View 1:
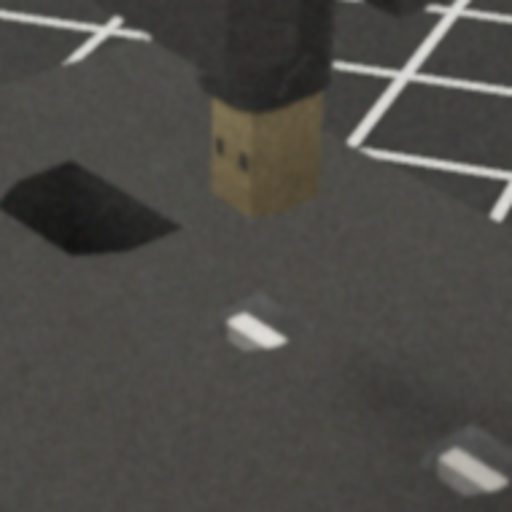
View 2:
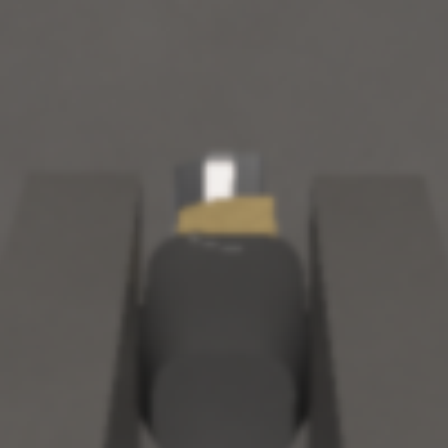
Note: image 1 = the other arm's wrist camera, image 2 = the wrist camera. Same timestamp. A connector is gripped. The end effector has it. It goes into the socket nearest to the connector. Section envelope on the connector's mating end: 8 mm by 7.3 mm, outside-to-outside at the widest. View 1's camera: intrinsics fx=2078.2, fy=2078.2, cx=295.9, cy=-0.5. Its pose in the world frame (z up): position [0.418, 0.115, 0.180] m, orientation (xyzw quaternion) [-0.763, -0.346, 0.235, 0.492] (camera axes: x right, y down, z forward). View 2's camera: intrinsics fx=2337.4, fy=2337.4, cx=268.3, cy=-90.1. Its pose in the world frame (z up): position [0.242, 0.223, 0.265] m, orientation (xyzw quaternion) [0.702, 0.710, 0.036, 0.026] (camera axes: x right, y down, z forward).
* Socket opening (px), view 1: x=256, y=323
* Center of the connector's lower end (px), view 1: x=260, y=193
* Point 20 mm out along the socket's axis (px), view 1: x=250, y=140
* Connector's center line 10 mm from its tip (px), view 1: x=263, y=101
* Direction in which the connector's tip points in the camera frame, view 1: [-0.03, 0.89, 0.46]
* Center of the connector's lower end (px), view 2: x=225, y=245
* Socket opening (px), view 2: x=218, y=201
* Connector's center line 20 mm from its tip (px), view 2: x=224, y=333
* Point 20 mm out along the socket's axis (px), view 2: x=216, y=257
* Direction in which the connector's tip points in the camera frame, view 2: [-0.02, -0.17, 0.99]
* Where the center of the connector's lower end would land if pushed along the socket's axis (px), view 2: x=226, y=206
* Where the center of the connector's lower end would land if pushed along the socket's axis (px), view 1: x=264, y=322

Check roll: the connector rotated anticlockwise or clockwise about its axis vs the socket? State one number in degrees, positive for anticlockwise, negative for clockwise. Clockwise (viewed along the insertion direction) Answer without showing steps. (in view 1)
0

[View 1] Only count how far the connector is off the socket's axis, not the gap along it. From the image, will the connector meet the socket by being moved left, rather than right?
Yes

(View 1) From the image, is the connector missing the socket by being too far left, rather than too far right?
No

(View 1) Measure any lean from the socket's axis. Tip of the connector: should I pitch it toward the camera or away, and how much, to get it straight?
Toward, 3°

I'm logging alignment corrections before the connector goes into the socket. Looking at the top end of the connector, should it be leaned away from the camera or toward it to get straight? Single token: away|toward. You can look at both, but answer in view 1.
away
